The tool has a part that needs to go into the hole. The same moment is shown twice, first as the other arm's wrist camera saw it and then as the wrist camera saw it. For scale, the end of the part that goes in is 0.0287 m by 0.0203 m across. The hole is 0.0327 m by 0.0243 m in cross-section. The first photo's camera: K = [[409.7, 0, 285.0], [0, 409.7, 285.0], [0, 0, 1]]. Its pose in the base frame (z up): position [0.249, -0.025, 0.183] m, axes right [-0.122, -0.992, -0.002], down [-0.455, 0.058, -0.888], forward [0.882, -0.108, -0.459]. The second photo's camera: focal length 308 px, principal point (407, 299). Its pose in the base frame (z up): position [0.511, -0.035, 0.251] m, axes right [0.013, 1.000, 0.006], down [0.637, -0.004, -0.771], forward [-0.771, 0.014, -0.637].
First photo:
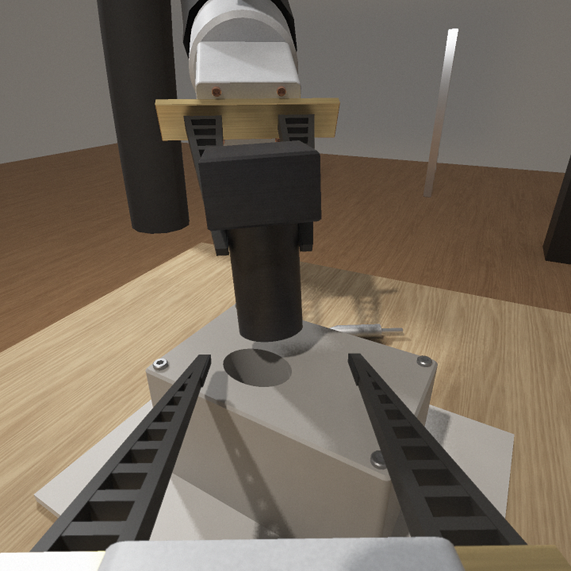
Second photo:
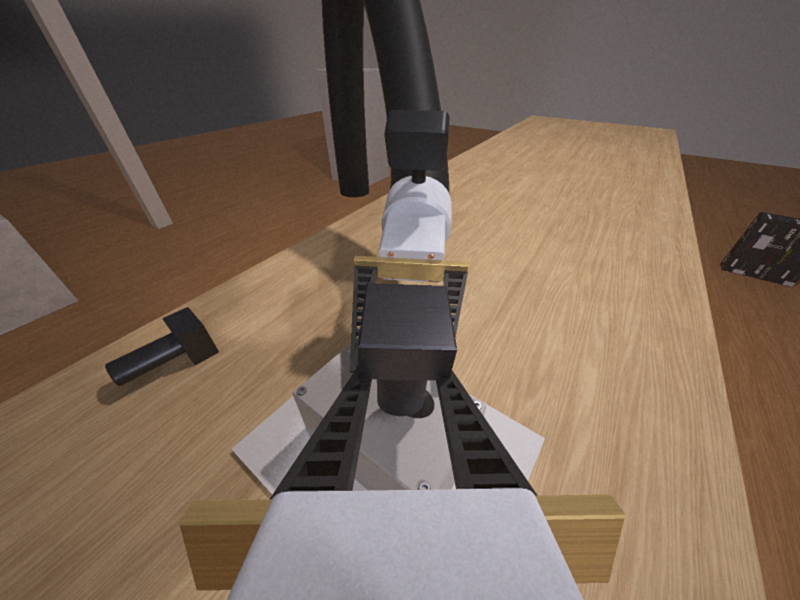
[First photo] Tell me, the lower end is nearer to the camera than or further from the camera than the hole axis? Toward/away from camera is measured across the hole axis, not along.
further
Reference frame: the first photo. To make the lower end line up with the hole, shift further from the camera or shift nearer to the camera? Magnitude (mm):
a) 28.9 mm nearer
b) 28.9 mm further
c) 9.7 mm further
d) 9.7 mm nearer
d
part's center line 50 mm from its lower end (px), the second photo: (404, 351)
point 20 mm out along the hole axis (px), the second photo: (412, 381)
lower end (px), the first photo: (271, 331)
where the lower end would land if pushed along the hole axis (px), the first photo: (271, 352)
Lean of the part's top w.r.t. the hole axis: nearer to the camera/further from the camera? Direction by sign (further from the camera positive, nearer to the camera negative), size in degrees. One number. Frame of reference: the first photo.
3
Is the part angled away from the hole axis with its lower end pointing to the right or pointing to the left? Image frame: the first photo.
right
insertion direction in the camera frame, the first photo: [0.00, 0.89, 0.46]
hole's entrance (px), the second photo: (411, 399)
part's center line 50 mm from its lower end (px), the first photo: (262, 223)
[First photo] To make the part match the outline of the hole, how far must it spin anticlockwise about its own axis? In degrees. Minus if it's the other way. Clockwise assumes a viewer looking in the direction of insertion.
-37
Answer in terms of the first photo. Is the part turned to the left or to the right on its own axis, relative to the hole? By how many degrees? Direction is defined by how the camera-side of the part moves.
right, 37°
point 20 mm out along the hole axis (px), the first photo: (255, 328)
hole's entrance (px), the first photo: (256, 366)
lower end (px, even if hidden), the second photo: (400, 401)
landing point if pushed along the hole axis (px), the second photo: (400, 412)
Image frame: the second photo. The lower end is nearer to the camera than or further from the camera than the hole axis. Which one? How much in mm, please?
nearer, 9.4 mm
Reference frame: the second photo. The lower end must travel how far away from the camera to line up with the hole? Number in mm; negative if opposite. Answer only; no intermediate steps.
9.4
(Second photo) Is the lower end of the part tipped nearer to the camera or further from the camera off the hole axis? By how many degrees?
further, 3°
